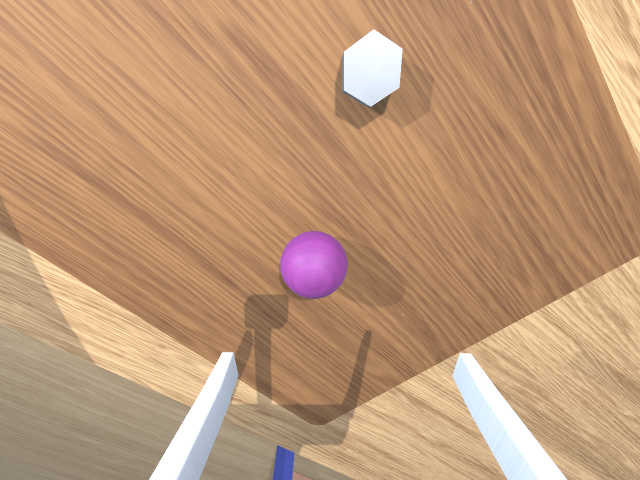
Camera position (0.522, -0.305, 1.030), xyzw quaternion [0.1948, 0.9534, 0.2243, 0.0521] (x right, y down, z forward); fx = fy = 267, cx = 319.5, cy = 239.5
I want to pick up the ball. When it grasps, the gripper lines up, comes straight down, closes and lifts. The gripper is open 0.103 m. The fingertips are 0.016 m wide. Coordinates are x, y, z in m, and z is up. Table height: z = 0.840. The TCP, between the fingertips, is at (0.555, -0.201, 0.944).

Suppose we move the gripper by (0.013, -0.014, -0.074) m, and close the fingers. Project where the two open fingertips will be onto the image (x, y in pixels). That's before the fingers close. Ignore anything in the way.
(240, 265) and (386, 265)

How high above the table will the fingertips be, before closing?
0.030 m

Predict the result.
It's held firmly, and lifts cleanly.

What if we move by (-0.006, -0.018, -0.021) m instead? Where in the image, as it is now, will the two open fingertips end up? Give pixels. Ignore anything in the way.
(239, 304) and (442, 304)

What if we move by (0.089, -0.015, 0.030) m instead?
(9, 461) and (258, 464)

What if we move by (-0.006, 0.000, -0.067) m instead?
(271, 278) and (421, 278)

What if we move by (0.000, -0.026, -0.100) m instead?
(256, 230) and (391, 230)
